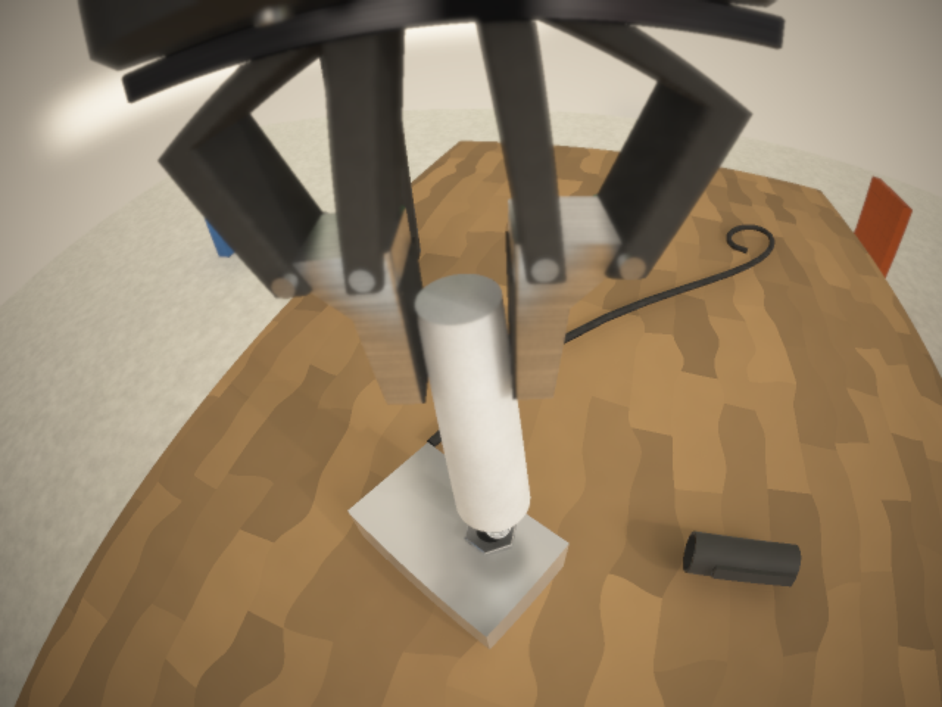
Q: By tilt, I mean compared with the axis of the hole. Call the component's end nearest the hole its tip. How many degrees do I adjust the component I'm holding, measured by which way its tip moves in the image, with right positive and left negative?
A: -3°

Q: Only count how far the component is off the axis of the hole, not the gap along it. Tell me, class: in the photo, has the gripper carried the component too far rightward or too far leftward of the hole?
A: It has carried it too far rightward.

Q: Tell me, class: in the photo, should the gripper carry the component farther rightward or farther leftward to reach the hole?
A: It should carry it farther leftward.

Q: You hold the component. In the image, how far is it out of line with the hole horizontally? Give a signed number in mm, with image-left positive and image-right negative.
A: -2.8 mm
